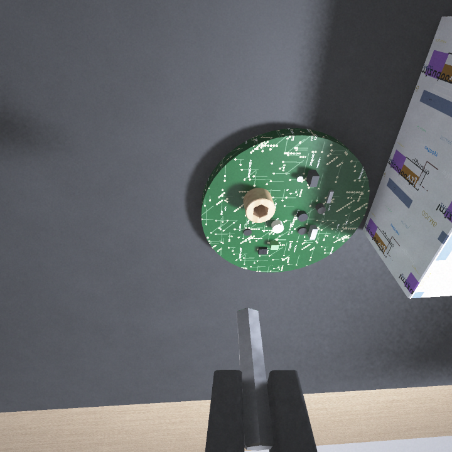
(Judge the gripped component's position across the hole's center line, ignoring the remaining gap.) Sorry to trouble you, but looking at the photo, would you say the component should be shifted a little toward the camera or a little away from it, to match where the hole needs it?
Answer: away
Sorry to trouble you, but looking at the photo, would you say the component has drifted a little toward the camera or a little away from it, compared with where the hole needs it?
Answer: toward
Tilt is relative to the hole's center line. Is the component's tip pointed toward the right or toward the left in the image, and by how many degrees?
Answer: Toward the right, 3°
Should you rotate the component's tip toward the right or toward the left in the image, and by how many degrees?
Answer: Toward the left, 3°
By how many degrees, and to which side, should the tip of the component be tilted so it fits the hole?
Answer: 3° to the left
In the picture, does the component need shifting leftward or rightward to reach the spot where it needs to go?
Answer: It needs shifting rightward.
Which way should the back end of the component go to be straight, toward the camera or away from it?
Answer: Toward the camera, by 4°.
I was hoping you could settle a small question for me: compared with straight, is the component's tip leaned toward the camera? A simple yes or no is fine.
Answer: Yes
